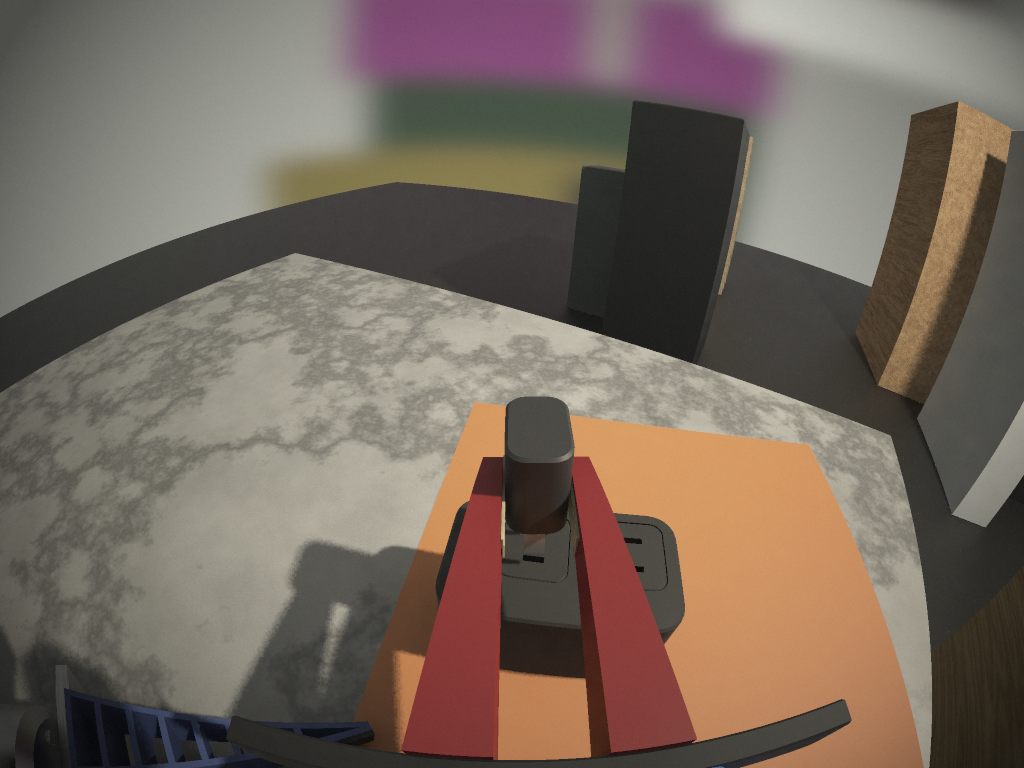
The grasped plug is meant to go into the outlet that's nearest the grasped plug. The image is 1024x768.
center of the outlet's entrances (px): (535, 544)
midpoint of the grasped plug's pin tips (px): (533, 536)
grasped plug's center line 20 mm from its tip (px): (535, 497)
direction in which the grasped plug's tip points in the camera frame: [0.00, 0.85, 0.53]
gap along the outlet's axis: 7.7 mm
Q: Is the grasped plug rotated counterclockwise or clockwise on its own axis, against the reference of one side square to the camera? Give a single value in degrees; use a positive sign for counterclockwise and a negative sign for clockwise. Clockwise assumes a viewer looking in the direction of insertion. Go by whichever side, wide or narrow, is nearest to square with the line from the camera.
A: 4
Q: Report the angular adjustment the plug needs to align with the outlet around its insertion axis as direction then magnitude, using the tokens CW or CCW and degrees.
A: CW 7
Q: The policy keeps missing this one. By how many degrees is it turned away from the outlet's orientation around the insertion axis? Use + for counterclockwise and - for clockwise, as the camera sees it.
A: 7°
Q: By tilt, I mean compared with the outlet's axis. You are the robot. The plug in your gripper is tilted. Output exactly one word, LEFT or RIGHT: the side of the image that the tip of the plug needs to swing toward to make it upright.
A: LEFT
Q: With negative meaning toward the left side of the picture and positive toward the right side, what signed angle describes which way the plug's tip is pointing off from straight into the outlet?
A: +3°
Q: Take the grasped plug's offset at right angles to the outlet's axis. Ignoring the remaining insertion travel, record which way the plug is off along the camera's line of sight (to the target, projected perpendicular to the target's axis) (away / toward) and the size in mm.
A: Toward, 2.6 mm
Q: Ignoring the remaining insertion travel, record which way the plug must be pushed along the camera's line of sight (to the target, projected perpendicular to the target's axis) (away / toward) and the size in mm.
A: Away, 2.6 mm
